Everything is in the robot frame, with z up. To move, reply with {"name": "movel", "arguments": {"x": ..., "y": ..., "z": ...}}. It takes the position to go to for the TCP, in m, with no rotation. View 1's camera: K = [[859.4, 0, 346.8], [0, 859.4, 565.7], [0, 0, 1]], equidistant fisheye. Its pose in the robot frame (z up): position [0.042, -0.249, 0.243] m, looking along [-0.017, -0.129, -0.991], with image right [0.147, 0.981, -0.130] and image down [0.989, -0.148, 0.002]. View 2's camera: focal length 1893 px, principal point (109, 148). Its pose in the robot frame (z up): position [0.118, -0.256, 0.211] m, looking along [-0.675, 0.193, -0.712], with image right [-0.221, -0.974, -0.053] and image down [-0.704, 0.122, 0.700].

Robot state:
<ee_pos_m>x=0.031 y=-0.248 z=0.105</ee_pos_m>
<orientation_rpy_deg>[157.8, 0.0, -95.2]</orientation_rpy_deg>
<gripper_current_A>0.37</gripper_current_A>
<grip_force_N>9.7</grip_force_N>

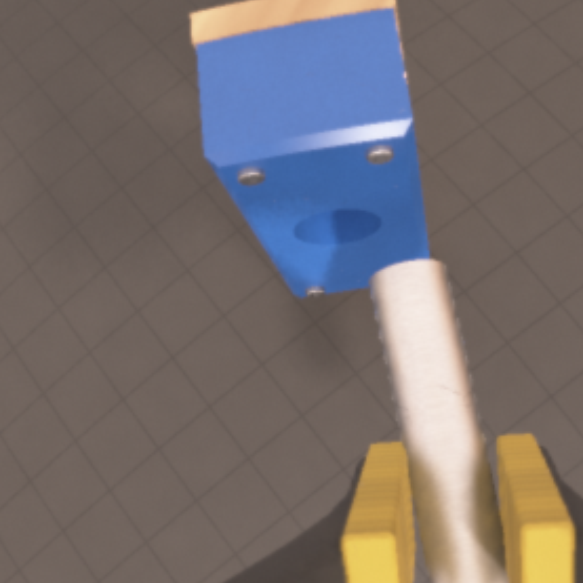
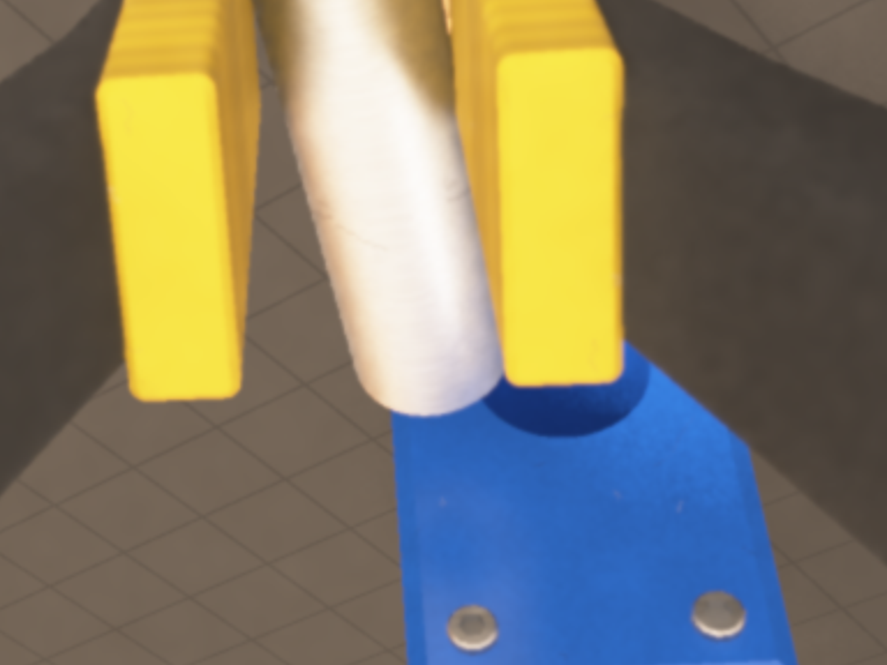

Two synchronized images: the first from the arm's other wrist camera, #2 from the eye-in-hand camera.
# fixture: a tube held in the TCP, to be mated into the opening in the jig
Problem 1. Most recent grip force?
9.7 N

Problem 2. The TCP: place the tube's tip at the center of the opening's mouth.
{"name": "movel", "arguments": {"x": 0.017, "y": -0.259, "z": 0.097}}
